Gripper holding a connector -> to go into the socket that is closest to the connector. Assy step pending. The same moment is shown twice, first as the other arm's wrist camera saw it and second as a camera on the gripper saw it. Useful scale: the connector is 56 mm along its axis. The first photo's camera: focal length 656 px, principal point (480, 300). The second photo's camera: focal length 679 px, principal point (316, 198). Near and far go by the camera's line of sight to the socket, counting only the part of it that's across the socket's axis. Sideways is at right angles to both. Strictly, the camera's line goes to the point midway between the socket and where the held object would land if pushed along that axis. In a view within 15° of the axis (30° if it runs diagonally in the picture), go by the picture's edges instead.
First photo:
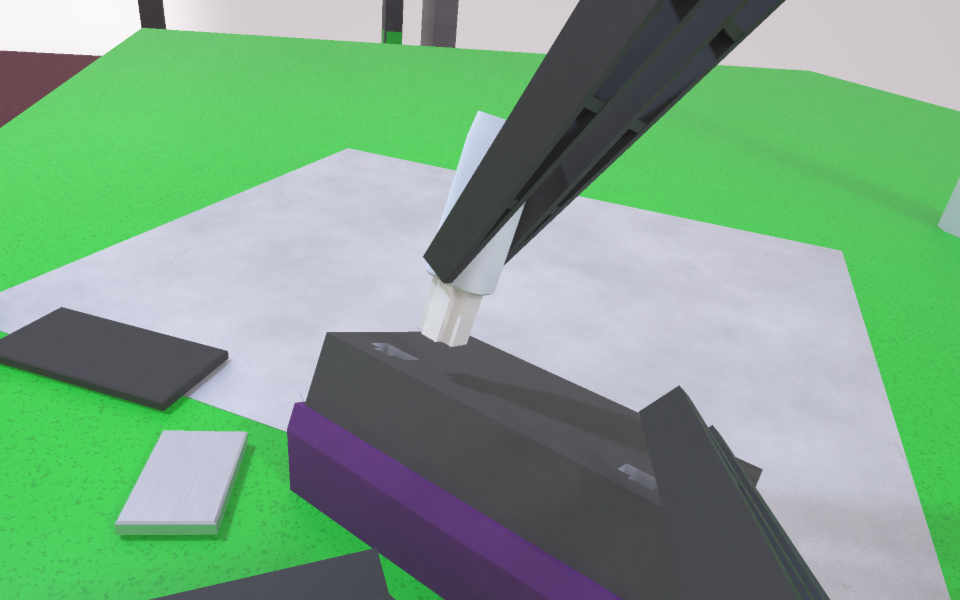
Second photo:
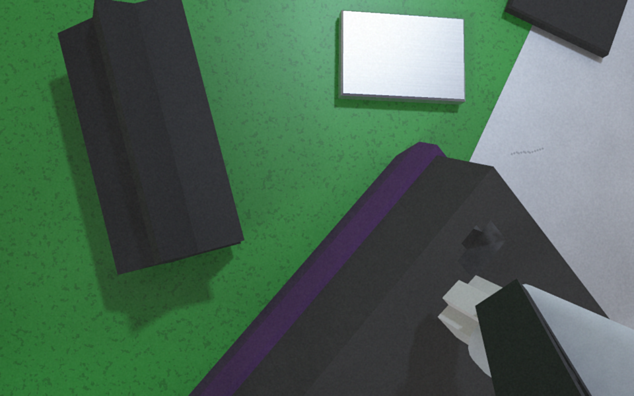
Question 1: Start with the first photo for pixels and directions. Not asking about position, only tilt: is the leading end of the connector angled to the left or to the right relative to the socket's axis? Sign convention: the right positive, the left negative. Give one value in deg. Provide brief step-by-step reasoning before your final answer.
Leading end at (441, 336)
10 mm back along its center line: (453, 300)
If it were straight, that would be at (453, 299)
The difference has a component of 0.2 px to the left
At about 3.96 px/mm, that's 0.2 / 3.96 = 0.1 mm
Its back end leans asin(0.1 / 10) = 1° that way, so its leading end points to the right
Answer: 1
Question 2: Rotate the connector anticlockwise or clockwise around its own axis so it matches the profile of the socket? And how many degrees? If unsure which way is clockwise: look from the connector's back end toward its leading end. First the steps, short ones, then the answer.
Across its leading end, its midline runs from (425, 327) to (458, 346)
Matched to the socket, that would run from (424, 327) to (459, 346)
So it's rolled about 2° clockwise
Answer: Anticlockwise, 2°
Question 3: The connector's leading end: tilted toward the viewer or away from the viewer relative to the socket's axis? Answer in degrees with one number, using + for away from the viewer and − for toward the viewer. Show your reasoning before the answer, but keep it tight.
If it were straight, the connector would be seen about 78° from end-on
It's seen about 71° from end-on
Its back end leans 78 - 71 = 7° toward the viewer, so its leading end points away from the viewer
Answer: 7
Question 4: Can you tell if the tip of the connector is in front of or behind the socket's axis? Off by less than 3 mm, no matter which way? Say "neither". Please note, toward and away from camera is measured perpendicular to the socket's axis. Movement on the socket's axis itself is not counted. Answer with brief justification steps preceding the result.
The first photo: leading end at (441, 336), socket at (394, 351)
The second photo: leading end at (465, 305), socket at (482, 250)
Let g be the gap along the axis, d the offset away from the first photo's camera, and s the offset to the right in the first photo
s ≈ 10.5 mm
In the first photo it looks 7.1 mm out along the axis: 0.97 g + 0.25 d - 0.01 s = 7.1
In the second photo it looks 0.7 mm out along the axis: 0.67 g + 0.73 d + 0.12 s = 0.7
Solving: g = 10.0 mm, d = -9.9 mm
Answer: In front
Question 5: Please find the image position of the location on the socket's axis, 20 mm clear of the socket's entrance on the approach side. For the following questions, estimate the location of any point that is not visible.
(417, 281)
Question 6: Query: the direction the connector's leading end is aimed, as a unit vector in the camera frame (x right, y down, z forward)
[-0.31, 0.92, 0.25]
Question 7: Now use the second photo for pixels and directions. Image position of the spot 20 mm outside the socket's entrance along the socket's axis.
(548, 274)
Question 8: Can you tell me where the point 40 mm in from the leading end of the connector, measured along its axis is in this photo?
(607, 384)
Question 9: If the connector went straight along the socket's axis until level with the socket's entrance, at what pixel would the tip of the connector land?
(437, 291)
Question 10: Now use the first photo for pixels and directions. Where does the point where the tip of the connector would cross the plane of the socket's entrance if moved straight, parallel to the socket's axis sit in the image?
(429, 372)
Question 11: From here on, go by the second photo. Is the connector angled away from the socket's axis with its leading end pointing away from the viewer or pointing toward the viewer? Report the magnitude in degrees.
Away, 7°
